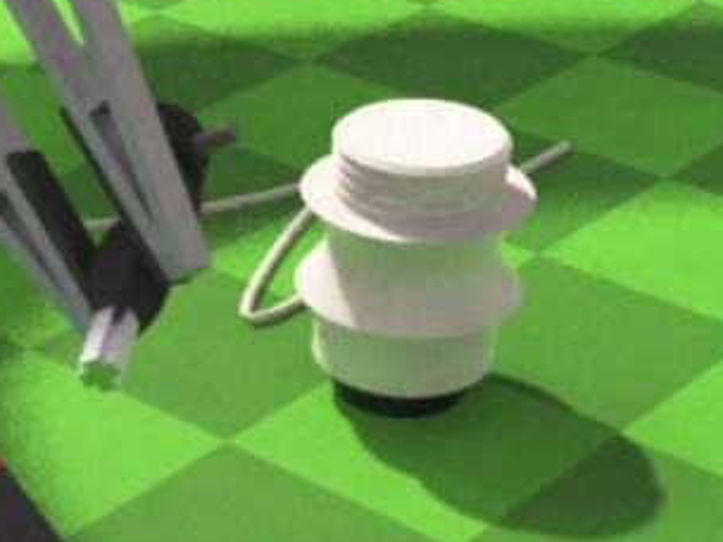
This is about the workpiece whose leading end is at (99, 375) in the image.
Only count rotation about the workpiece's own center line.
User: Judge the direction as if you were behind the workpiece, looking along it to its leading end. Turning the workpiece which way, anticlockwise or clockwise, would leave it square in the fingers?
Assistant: Clockwise
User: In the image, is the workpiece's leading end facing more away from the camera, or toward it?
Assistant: Toward
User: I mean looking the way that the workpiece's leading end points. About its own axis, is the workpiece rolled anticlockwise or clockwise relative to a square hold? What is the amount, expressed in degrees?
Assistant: Anticlockwise, 16°
